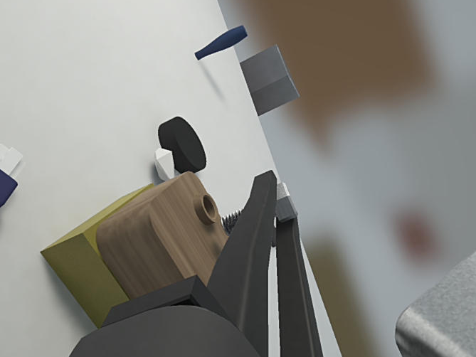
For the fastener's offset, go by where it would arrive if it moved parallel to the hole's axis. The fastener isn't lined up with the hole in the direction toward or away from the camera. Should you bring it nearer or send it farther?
Farther

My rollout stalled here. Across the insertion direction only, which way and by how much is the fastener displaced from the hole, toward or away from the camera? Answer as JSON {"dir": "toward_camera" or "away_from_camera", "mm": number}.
{"dir": "toward_camera", "mm": 3}

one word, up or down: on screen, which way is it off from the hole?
down

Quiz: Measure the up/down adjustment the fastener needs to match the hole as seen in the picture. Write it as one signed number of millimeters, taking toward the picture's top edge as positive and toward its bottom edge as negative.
+14 mm

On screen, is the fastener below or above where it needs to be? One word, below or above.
below

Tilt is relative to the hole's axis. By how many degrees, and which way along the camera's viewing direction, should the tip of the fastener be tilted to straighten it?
8° away from the camera
